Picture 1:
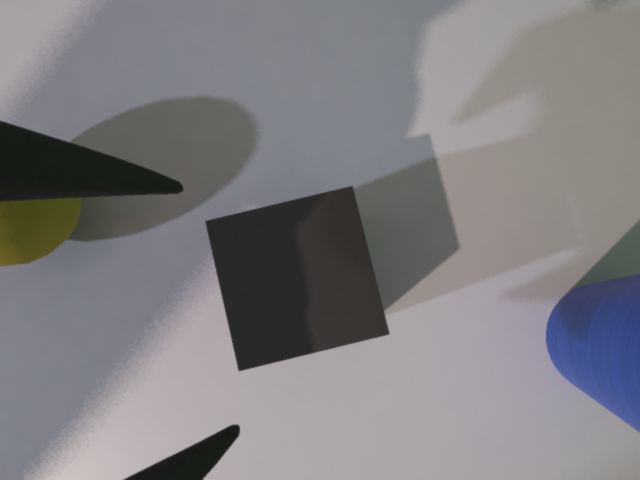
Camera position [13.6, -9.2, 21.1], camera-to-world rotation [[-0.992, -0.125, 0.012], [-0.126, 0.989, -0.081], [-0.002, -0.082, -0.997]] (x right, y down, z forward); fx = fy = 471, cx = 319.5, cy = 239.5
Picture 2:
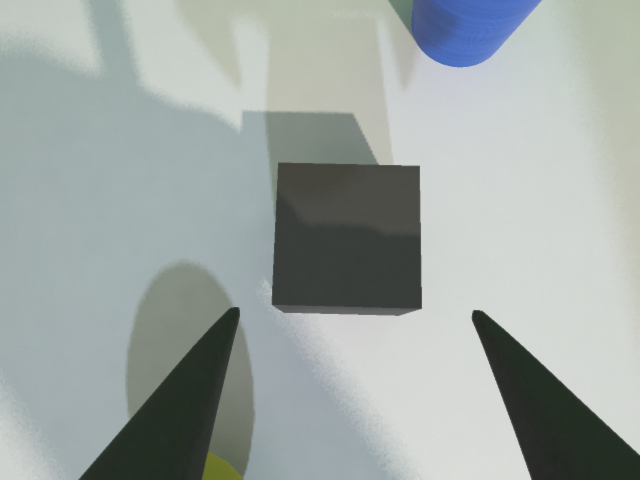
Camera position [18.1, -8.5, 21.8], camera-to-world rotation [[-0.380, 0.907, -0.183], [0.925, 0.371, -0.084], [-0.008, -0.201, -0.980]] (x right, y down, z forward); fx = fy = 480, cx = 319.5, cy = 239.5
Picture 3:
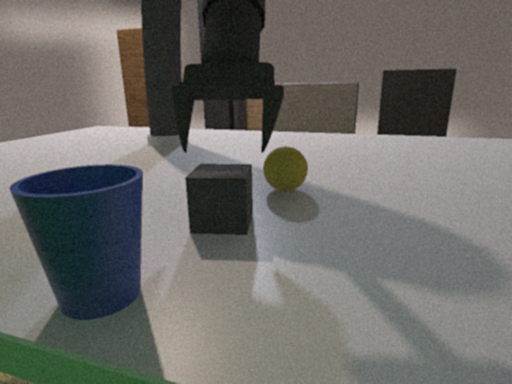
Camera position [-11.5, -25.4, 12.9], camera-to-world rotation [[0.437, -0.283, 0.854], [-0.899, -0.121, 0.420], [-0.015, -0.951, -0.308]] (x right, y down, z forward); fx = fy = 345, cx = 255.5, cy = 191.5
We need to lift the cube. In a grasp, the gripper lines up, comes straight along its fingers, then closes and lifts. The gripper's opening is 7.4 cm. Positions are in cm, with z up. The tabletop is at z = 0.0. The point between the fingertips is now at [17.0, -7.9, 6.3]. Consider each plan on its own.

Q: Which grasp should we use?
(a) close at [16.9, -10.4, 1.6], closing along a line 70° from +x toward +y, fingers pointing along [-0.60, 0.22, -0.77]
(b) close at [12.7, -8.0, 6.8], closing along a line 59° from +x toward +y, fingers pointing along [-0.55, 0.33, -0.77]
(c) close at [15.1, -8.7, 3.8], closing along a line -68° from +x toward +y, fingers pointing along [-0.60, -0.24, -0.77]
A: (c)

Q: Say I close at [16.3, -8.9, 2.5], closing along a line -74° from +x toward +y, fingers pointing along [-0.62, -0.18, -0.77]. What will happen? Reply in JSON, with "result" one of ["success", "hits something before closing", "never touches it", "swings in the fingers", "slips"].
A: {"result": "success"}

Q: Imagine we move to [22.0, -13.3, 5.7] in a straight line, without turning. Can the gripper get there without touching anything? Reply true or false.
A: true

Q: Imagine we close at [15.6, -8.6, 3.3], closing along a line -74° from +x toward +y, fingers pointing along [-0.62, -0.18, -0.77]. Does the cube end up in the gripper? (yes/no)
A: yes

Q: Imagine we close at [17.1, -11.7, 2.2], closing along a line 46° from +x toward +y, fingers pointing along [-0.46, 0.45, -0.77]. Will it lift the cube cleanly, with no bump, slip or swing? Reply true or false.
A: false

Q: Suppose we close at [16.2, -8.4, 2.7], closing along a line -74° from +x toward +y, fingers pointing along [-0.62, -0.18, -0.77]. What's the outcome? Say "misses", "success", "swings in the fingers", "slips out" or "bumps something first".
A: success

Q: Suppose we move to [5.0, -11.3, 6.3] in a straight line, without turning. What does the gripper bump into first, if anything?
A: The cup

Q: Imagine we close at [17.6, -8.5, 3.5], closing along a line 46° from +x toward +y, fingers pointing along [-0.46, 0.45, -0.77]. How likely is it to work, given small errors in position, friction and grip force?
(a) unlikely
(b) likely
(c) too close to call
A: a

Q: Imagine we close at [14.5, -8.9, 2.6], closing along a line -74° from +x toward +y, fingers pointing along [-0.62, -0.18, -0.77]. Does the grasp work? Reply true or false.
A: true

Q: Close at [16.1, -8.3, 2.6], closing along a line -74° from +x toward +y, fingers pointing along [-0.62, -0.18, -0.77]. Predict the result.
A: It's held firmly, and lifts cleanly.

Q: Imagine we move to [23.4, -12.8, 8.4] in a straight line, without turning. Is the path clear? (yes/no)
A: yes

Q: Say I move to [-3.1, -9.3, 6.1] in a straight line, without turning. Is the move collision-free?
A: No
